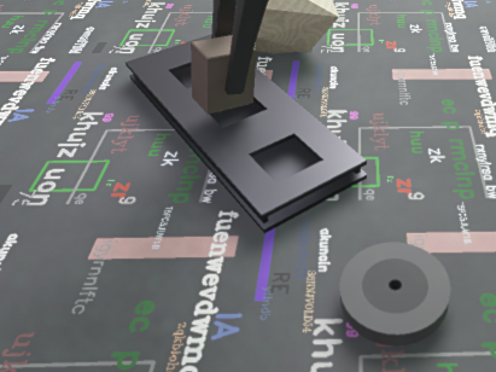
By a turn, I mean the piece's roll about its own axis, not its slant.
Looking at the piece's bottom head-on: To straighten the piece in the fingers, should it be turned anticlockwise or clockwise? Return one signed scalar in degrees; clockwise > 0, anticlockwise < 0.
-7
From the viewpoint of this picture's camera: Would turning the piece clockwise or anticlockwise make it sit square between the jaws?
Clockwise
